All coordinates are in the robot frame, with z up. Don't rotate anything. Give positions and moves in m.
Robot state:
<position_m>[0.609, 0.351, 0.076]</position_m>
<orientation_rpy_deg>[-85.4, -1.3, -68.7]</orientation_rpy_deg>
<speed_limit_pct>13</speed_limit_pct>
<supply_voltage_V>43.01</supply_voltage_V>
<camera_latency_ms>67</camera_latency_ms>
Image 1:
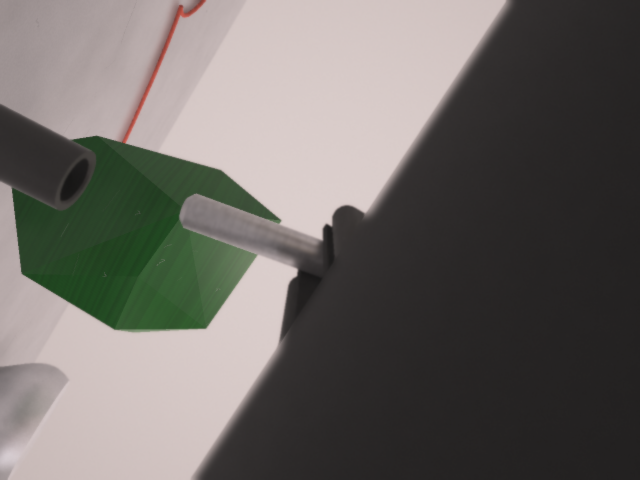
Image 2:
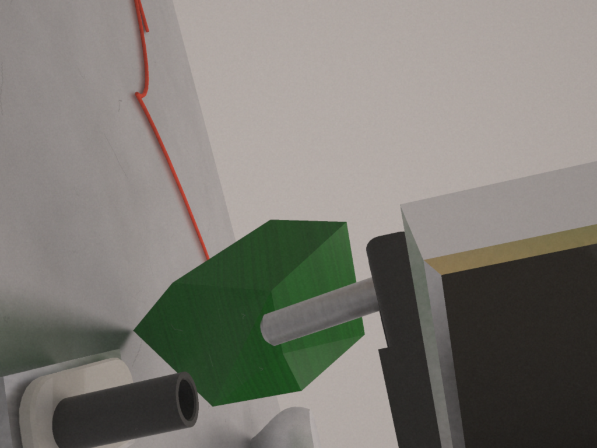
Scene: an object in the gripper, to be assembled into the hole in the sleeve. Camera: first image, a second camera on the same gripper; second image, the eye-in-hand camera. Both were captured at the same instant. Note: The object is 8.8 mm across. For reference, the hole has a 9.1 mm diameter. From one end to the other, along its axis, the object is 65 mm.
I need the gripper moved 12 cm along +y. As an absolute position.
[0.609, 0.471, 0.076]
